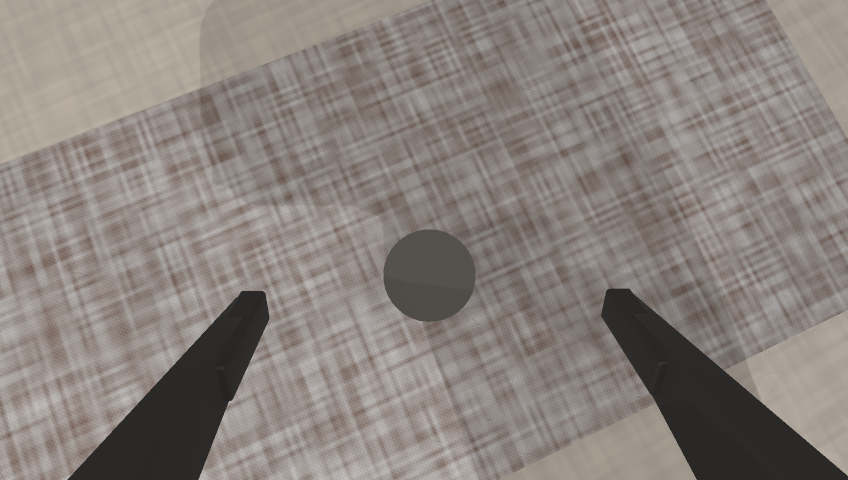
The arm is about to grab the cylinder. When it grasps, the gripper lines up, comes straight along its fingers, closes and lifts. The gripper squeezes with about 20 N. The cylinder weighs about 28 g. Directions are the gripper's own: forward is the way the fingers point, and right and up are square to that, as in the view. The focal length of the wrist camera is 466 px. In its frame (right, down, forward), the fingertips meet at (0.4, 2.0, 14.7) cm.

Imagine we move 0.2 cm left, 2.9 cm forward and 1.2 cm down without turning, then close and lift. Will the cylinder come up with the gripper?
Yes.
